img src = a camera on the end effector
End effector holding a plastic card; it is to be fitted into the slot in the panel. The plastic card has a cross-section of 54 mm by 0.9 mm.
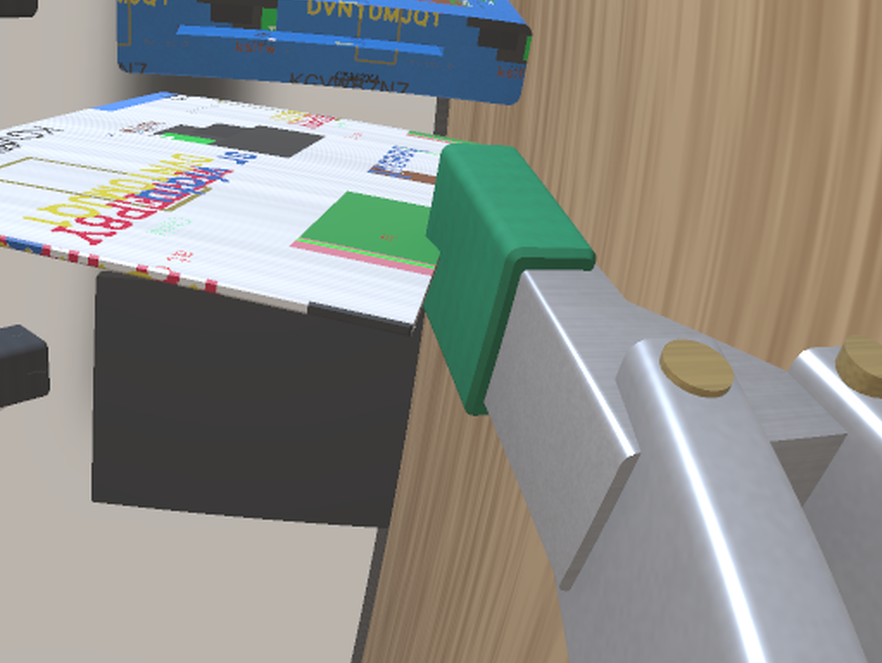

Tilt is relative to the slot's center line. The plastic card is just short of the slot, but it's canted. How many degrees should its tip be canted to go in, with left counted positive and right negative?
+14°
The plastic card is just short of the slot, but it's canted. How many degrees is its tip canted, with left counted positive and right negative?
-14°
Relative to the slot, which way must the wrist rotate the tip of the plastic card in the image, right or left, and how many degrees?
Left, 14 degrees
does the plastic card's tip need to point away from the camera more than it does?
no
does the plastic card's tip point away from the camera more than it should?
yes
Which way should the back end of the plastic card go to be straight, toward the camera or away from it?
Away from the camera, by 18°.
